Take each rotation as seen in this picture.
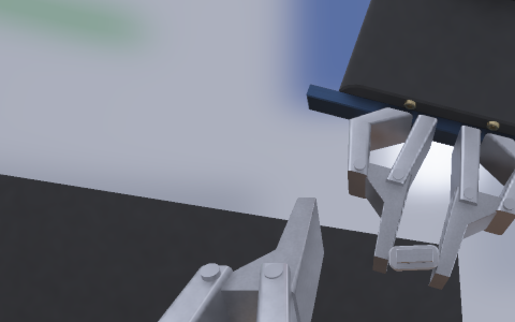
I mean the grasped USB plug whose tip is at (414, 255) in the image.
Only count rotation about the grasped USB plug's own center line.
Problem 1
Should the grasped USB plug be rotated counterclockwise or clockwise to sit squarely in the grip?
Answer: clockwise
